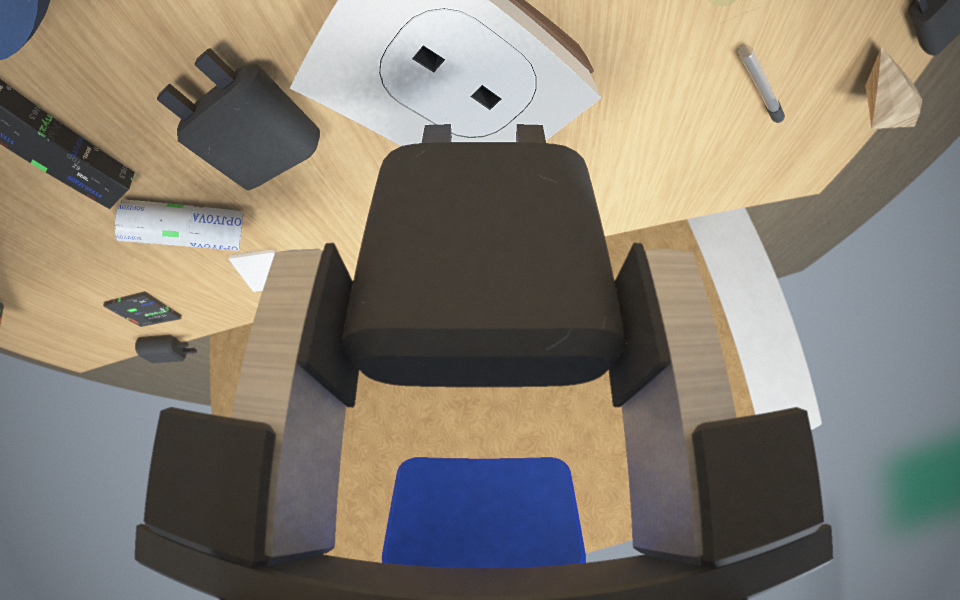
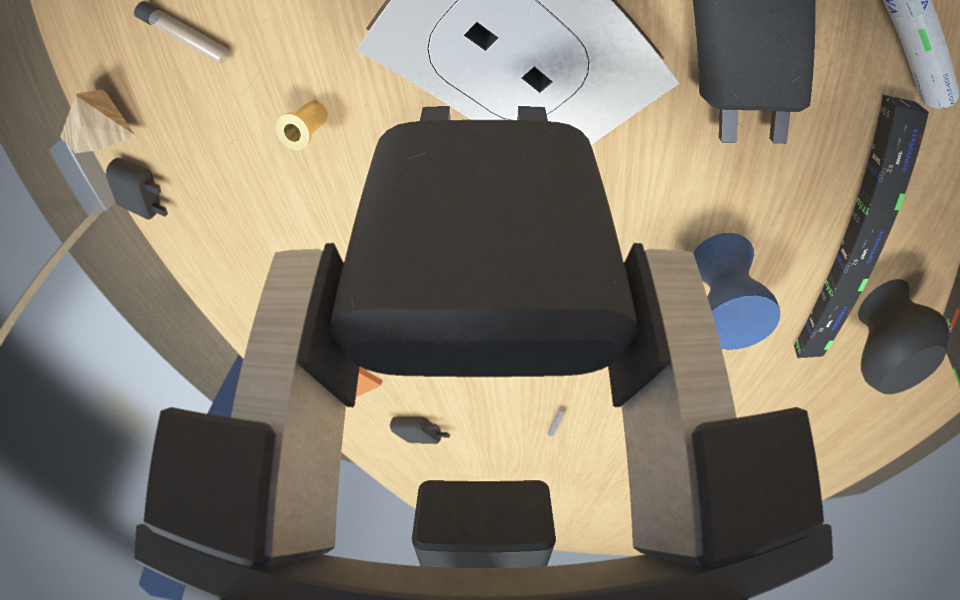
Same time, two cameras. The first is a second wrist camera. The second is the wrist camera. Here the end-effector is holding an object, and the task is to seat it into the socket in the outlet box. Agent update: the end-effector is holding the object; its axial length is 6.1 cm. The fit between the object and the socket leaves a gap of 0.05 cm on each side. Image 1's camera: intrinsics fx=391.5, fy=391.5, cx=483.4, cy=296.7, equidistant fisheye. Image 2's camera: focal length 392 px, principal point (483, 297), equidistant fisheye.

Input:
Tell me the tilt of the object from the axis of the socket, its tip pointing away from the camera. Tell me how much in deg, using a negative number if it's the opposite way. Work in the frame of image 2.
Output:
0
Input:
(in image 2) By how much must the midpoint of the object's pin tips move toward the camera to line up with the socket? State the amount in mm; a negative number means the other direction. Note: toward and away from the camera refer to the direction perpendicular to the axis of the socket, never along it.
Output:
0.3
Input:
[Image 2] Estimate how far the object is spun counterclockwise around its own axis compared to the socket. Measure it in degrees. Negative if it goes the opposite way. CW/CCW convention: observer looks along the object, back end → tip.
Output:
40
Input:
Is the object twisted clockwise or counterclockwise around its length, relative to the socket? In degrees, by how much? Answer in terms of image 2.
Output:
counterclockwise, 40 degrees
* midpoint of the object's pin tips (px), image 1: (483, 129)
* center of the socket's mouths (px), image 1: (458, 78)
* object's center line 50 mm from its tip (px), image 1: (483, 311)
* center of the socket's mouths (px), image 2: (510, 58)
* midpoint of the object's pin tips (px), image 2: (483, 111)
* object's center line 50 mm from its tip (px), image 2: (483, 294)
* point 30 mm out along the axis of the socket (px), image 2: (516, 110)
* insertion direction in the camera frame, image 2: [0.00, -0.86, 0.51]
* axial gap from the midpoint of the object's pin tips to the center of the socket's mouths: 29.3 mm
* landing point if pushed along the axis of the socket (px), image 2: (483, 60)
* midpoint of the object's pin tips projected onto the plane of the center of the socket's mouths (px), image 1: (483, 75)
